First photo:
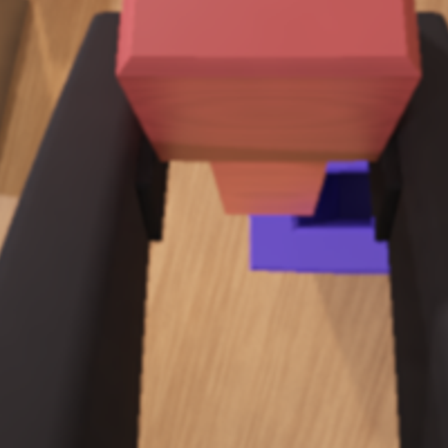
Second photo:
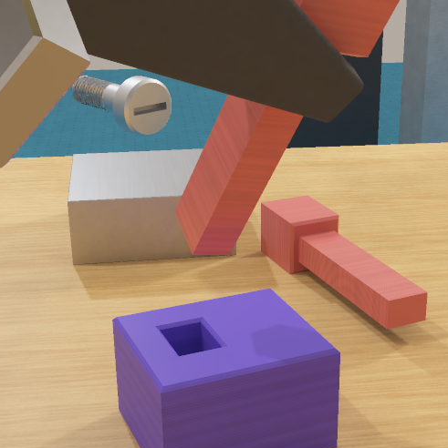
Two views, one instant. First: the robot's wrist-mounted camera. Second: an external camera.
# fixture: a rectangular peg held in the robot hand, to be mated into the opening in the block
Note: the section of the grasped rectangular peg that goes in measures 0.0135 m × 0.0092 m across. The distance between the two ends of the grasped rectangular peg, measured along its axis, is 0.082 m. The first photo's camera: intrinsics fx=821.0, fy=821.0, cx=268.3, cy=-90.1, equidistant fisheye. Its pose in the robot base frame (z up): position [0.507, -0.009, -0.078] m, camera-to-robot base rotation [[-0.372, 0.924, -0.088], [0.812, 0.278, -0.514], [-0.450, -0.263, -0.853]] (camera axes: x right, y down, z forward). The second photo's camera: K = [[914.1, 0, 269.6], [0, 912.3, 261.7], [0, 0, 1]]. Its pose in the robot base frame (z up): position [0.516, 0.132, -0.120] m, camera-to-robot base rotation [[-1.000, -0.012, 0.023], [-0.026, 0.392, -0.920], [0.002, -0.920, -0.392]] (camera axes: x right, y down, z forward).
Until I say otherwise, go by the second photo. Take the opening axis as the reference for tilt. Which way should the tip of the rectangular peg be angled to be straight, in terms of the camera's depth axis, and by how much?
Toward the camera, 21.6°

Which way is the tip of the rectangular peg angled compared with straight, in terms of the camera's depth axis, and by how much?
Away from the camera, 21.6°

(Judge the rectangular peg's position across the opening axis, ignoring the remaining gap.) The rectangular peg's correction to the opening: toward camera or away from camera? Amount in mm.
Toward camera, 1.3 mm.

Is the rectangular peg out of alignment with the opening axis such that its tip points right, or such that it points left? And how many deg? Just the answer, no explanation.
Left, 21.0°

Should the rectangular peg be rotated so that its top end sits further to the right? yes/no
no
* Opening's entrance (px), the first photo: (331, 200)
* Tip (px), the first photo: (268, 186)
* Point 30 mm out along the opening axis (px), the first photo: (256, 210)
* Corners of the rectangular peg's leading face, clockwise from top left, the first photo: (226, 158), (311, 158), (312, 214), (225, 214)
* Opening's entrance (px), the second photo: (190, 336)
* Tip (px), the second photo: (201, 233)
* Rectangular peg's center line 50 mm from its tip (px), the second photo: (291, 52)
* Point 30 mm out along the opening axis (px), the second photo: (186, 216)
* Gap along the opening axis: 25.4 mm
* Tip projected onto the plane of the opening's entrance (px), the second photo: (204, 333)
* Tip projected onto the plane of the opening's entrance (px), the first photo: (330, 181)

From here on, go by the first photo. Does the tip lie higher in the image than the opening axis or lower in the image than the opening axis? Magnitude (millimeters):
Higher, 3.6 mm

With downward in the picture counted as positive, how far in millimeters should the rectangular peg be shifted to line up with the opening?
+3.6 mm
